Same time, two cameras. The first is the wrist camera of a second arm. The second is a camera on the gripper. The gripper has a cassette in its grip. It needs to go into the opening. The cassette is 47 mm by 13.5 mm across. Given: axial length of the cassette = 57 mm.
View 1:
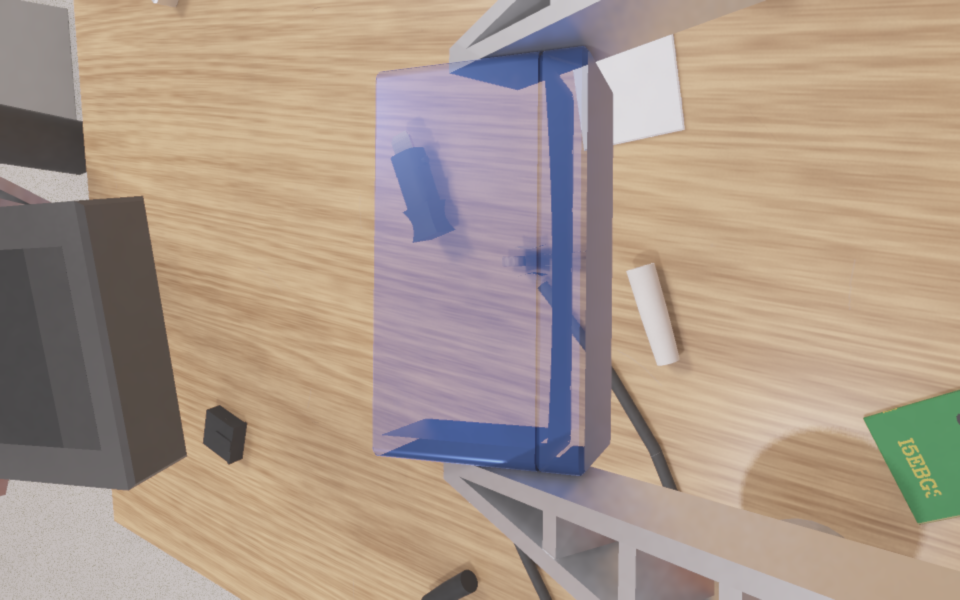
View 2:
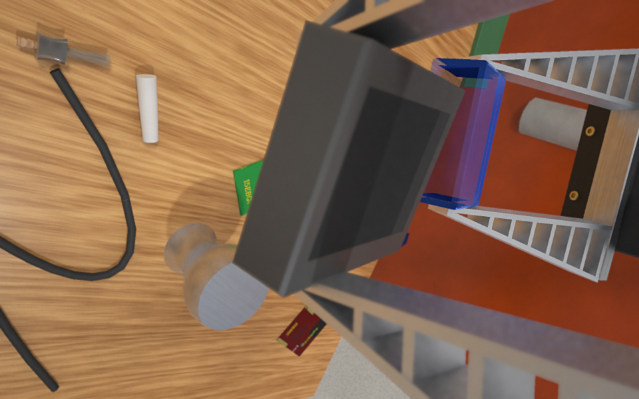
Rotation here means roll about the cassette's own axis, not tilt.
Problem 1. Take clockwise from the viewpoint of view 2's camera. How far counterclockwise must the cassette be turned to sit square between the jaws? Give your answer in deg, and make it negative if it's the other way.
+22
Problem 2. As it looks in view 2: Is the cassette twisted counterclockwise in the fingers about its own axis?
no
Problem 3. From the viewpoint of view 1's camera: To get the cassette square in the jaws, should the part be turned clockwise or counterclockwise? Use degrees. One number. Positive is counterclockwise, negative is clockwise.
-22
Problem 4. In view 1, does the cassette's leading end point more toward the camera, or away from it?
toward
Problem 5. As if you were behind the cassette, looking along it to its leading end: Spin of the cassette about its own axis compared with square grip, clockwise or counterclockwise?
clockwise
